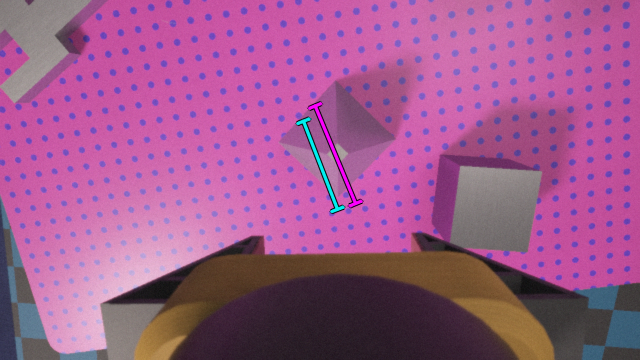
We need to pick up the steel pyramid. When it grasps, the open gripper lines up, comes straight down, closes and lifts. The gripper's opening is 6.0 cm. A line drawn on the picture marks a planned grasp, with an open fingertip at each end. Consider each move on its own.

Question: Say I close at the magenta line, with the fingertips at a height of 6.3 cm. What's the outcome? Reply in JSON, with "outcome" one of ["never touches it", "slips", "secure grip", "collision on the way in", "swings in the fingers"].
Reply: {"outcome": "slips"}

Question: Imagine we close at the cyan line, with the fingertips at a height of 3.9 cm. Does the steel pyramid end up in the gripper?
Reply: No.
